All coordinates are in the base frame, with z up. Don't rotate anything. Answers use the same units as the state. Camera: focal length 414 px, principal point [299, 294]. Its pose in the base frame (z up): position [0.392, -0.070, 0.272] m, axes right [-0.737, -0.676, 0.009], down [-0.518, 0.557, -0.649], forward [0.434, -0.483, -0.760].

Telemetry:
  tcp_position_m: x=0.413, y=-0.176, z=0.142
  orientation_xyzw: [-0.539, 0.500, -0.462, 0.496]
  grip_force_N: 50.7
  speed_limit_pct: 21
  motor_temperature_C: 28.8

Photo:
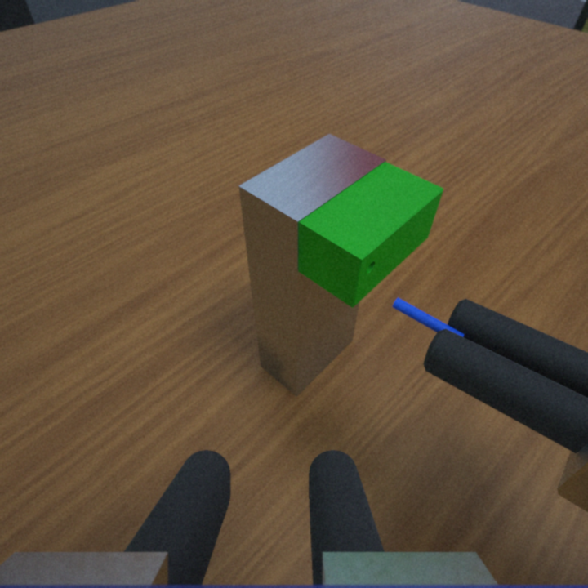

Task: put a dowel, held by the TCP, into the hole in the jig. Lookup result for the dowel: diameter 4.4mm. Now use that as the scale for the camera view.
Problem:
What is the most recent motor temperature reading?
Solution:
28.8 C
